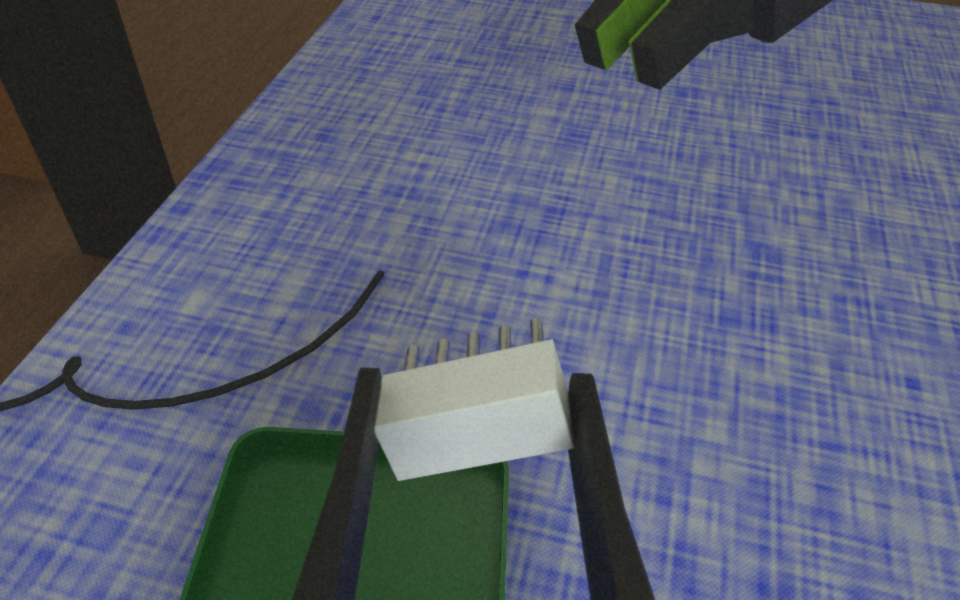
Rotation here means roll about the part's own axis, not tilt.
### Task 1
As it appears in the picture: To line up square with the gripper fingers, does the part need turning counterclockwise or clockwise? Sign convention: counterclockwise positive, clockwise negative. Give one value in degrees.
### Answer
-18
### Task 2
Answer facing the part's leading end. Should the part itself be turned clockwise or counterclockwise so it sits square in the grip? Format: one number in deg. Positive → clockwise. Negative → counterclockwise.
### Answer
-18
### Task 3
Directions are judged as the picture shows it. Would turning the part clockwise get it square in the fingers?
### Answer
Yes
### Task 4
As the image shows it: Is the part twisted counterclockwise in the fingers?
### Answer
Yes
